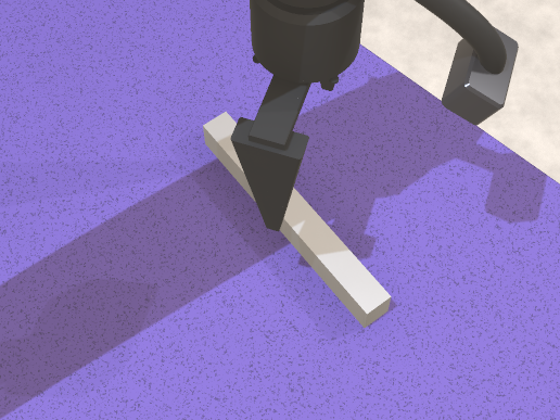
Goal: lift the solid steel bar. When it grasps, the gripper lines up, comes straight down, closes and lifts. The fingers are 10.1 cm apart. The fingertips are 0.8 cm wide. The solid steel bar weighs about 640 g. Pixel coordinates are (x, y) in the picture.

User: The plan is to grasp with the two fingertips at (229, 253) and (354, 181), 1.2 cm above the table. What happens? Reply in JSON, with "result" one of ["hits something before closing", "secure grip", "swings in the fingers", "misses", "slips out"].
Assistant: {"result": "secure grip"}
